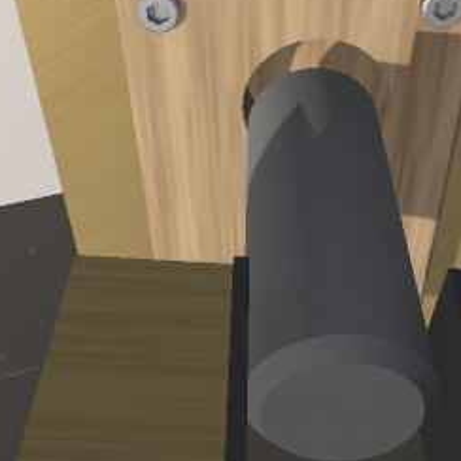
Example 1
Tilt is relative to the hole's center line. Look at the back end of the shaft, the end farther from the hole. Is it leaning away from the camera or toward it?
Toward it

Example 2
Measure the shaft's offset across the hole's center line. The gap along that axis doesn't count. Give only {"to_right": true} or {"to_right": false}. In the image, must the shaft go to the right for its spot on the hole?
{"to_right": true}

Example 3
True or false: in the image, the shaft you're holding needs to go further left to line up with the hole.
False
